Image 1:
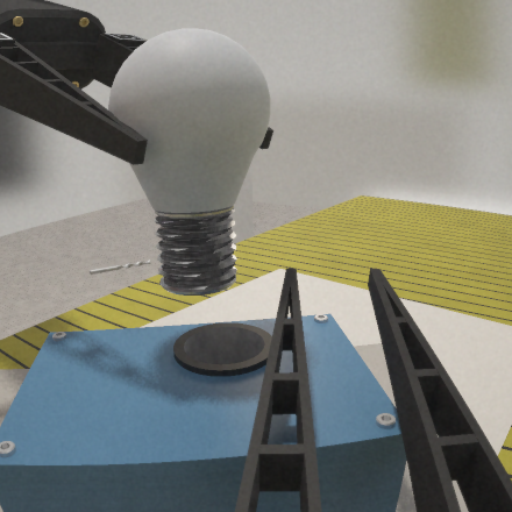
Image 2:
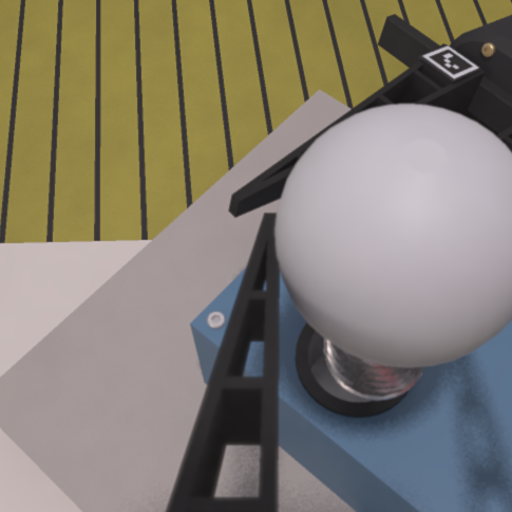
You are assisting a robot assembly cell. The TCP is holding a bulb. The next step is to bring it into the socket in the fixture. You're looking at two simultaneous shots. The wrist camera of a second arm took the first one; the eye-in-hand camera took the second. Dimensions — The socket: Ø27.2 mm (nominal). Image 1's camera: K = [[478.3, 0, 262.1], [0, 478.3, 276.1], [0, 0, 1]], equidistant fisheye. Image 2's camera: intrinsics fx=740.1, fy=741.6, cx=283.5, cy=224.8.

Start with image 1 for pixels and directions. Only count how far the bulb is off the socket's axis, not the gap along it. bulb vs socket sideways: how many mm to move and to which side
7.3 mm, right
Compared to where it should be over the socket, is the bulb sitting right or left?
left
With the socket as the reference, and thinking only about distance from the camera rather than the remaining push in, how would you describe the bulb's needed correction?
Closer to the camera
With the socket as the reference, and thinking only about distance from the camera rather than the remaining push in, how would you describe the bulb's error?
Further from the camera than the target
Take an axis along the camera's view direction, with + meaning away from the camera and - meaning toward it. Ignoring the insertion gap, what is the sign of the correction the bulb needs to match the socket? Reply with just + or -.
-
